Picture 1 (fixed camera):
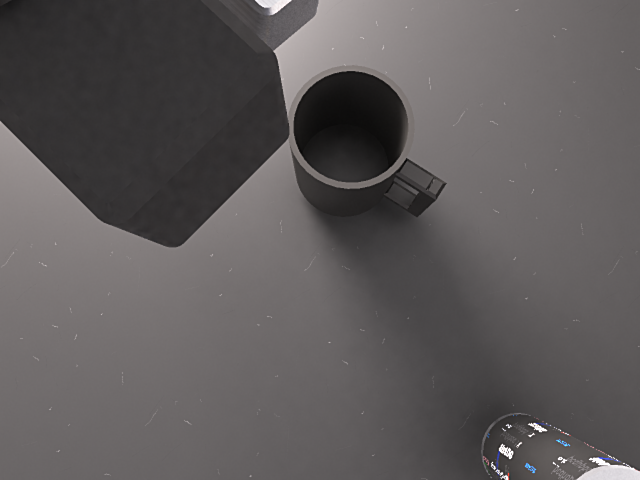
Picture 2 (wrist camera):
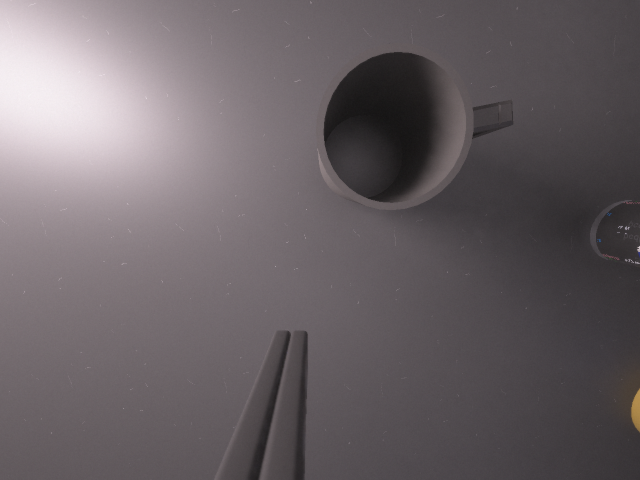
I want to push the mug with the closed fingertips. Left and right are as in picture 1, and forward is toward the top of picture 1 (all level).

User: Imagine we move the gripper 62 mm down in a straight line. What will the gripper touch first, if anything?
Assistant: Nothing
